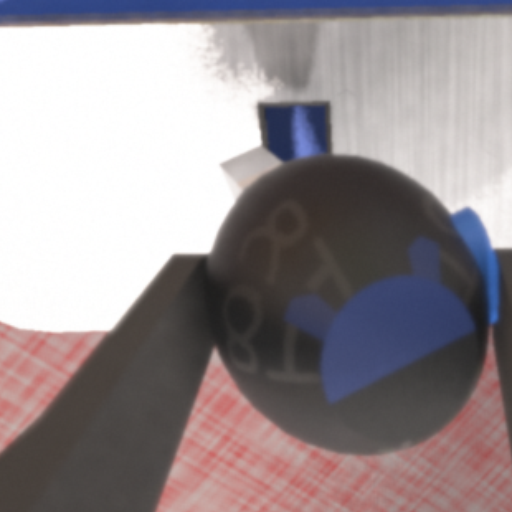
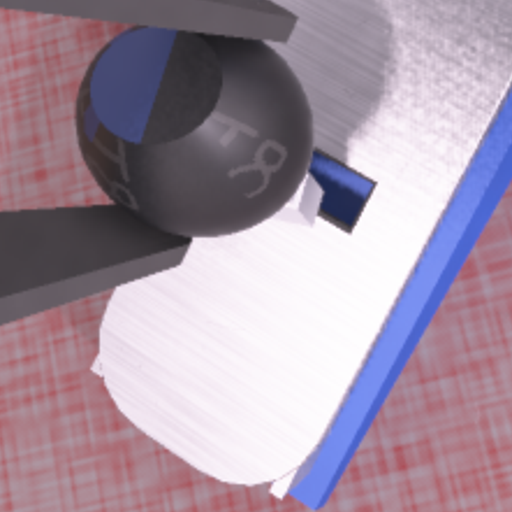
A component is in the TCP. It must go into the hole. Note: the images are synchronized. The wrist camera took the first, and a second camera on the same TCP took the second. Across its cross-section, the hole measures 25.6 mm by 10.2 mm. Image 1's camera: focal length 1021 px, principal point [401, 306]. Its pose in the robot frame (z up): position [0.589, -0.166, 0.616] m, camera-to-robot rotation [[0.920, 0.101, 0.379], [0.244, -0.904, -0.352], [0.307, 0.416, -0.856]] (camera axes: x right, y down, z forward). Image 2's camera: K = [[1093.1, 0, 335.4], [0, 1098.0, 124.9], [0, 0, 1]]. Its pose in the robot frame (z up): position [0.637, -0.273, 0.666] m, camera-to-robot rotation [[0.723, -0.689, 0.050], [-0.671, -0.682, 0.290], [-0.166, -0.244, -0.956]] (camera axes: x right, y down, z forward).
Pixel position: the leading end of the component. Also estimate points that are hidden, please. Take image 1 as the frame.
[264, 217]
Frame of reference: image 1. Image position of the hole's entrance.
[298, 181]
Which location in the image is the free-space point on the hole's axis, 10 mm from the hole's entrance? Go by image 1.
[295, 201]
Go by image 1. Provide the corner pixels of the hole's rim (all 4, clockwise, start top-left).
[263, 108], [324, 106], [331, 248], [274, 250]
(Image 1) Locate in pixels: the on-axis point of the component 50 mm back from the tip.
[374, 333]
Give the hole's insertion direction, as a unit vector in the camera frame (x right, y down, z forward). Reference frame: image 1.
[-0.04, -0.44, 0.90]
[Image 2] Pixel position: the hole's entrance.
[306, 175]
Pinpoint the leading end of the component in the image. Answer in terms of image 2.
[263, 198]
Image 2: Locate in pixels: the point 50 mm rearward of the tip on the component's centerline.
[175, 105]
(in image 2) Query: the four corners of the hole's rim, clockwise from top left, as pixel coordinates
[265, 123], [371, 184], [348, 229], [244, 167]
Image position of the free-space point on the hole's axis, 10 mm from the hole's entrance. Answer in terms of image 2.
[290, 177]
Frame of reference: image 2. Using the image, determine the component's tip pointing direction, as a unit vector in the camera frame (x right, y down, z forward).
[0.19, 0.33, 0.92]
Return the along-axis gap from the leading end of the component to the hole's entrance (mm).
18 mm
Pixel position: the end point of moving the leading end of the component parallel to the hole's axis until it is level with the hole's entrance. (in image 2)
[295, 193]
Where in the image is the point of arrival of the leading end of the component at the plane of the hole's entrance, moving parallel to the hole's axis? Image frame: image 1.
[272, 179]
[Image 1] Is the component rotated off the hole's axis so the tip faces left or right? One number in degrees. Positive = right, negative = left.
-18
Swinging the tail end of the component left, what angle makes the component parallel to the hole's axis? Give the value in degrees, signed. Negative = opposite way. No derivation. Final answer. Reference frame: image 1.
+18
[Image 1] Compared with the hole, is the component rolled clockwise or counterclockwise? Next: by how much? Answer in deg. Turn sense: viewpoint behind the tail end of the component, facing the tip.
Counterclockwise, 18 degrees
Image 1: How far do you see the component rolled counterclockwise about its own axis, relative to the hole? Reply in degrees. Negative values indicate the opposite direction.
+18
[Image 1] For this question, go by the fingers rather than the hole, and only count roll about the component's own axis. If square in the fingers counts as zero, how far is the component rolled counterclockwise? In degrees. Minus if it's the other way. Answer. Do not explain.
+19
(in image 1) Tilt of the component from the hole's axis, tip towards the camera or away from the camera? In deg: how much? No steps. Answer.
Away, 9 degrees
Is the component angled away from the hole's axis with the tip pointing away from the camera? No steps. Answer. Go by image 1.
Yes
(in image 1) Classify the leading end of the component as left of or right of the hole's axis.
Left
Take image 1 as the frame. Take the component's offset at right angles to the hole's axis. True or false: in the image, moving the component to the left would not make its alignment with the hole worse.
False
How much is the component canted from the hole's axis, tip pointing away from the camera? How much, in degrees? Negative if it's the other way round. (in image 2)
+8
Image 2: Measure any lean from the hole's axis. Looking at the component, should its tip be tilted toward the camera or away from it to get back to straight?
toward
